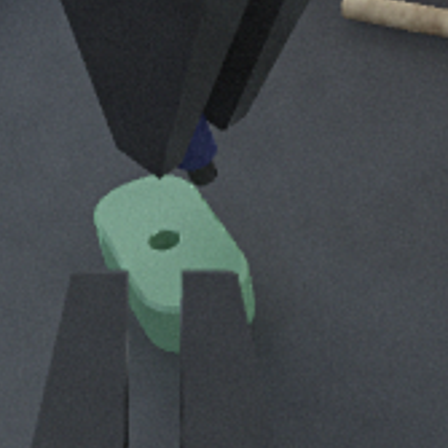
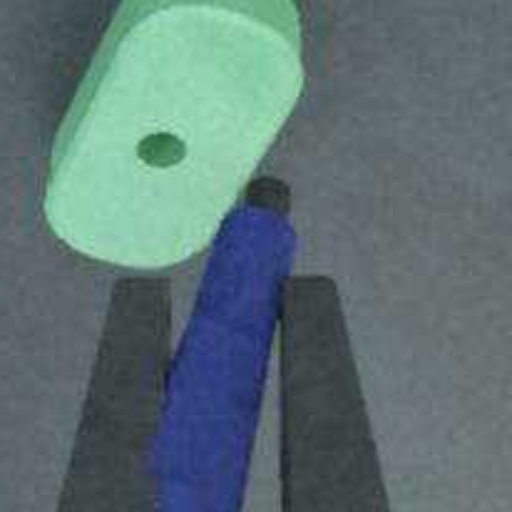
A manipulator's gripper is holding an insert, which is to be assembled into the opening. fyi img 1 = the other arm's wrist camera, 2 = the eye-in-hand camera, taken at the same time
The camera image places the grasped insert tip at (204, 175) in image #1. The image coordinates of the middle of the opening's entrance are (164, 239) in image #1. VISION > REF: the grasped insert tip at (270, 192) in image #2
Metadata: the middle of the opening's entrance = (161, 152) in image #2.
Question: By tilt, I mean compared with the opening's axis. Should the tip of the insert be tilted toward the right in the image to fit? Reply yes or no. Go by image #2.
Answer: no
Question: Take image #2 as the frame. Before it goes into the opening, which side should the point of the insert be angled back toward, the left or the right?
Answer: It should be angled back toward the left.
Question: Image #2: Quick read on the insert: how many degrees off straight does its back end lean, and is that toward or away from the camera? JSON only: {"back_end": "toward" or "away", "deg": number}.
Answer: {"back_end": "away", "deg": 2}
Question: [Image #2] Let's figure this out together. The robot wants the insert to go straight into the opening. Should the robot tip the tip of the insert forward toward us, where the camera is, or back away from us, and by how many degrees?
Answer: Back away from us, 2 degrees.
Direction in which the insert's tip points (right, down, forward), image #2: [0.15, -0.67, 0.73]
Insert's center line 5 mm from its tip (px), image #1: (194, 153)
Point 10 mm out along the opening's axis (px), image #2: (157, 229)
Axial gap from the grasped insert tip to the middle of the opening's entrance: 5 mm
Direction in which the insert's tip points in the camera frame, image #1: [0.23, 0.66, 0.71]
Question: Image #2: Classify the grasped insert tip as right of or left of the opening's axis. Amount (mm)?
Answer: 10 mm right
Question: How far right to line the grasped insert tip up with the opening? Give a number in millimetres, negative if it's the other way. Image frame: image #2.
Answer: -10
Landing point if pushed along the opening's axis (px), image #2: (269, 151)
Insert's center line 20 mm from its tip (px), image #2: (219, 369)
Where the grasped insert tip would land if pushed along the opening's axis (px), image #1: (209, 203)
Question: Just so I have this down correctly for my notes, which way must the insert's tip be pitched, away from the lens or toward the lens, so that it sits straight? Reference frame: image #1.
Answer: Toward
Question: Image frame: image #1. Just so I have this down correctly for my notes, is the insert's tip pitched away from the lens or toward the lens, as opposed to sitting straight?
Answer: Away
